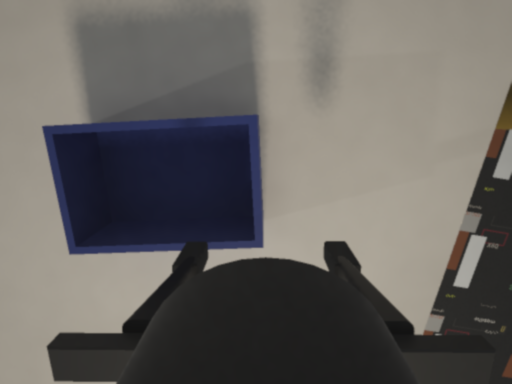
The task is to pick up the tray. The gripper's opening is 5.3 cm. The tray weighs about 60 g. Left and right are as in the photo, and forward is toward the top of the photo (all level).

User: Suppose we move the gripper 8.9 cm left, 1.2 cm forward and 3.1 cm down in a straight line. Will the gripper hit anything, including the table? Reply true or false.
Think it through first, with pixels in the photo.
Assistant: Path of the gripper's tip: [265, 250] to [106, 204]
Height above the table: 5.2 cm to 2.1 cm
After 3.3 cm, a finger hits the tray at [263, 240].
Answer: true
